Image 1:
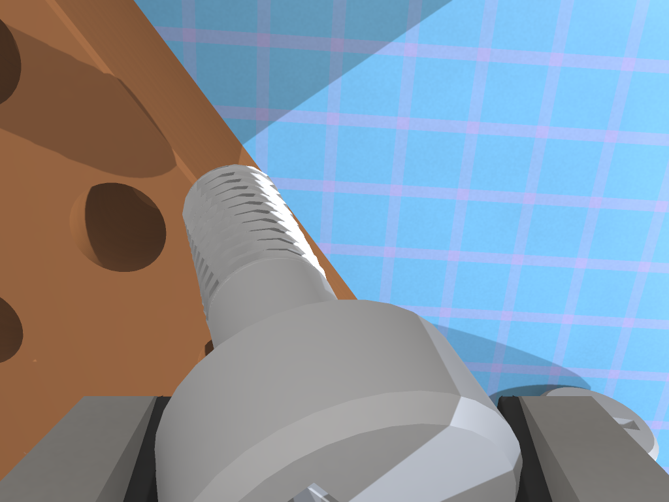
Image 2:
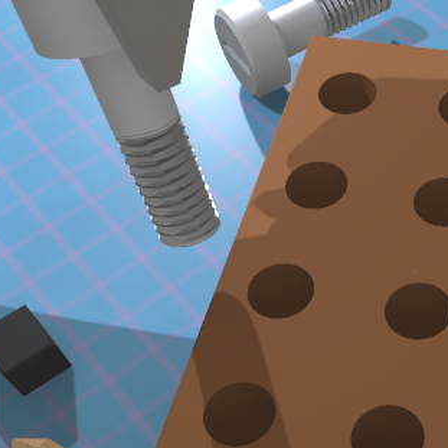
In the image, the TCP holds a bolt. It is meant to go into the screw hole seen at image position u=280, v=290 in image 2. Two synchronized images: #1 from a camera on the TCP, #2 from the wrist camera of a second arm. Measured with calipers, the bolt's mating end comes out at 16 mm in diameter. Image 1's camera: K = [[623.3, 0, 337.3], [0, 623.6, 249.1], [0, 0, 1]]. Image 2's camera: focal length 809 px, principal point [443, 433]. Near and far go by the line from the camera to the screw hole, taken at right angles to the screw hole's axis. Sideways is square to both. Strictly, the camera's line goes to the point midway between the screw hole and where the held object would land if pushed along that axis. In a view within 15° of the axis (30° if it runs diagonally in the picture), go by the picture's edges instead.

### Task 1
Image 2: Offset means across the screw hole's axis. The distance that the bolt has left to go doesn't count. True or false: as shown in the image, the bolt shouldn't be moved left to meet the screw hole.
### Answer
True
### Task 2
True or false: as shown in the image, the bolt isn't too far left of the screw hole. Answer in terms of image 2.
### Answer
False
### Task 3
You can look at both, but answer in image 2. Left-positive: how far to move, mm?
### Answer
-16 mm
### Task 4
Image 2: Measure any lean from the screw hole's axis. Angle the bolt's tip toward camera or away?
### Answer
away
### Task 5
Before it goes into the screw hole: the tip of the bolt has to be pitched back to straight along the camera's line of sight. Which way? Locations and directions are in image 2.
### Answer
Away from the lens
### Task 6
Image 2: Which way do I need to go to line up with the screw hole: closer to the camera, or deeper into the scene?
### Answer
Closer to the camera.
